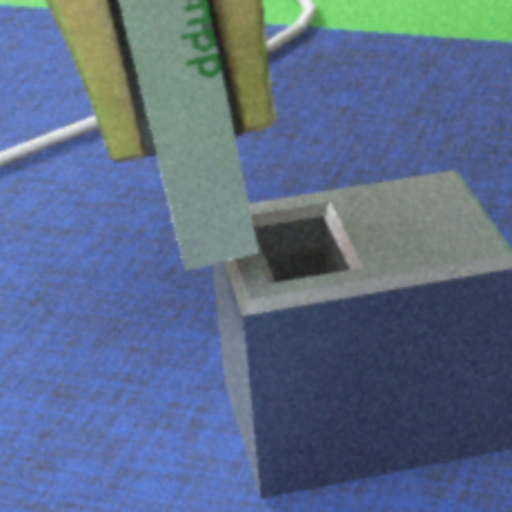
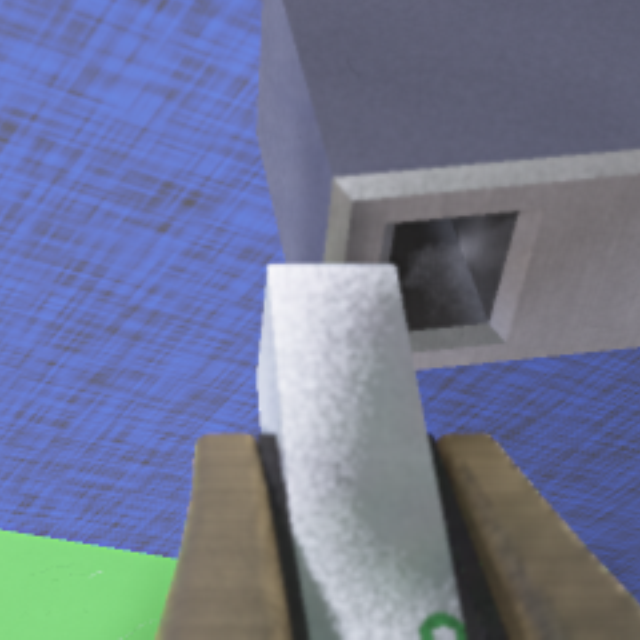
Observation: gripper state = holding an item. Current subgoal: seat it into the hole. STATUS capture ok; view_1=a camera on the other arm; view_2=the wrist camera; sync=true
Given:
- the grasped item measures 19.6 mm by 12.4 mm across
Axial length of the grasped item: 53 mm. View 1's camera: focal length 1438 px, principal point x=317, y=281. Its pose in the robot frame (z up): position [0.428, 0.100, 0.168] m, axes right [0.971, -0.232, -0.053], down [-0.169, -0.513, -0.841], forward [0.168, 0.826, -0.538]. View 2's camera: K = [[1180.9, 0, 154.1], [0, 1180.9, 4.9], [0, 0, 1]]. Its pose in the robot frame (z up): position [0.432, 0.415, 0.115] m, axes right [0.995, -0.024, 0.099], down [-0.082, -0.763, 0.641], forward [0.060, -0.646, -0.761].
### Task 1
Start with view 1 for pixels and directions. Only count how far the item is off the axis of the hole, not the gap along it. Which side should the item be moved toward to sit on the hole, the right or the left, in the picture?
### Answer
right
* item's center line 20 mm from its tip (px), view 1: x=190, y=131
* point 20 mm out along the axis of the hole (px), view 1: x=293, y=137

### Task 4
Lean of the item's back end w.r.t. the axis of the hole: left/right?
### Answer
left
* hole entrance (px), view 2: x=449, y=287
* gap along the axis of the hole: 3.5 mm

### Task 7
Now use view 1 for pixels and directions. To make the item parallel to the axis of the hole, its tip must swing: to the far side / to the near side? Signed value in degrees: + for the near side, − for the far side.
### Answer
1
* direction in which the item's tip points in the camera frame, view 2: [0.00, -0.65, 0.76]
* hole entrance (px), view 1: x=300, y=241
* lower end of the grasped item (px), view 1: x=213, y=233
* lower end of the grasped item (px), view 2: x=322, y=320
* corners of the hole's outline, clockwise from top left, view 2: x=400, y=232, x=525, y=220, x=493, y=336, x=380, y=347
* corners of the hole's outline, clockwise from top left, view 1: x=252, y=219, x=323, y=207, x=351, y=264, x=275, y=277
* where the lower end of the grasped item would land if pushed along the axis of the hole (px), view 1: x=215, y=251
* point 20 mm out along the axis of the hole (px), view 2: x=510, y=461
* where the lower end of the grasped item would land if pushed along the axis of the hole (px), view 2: x=315, y=293
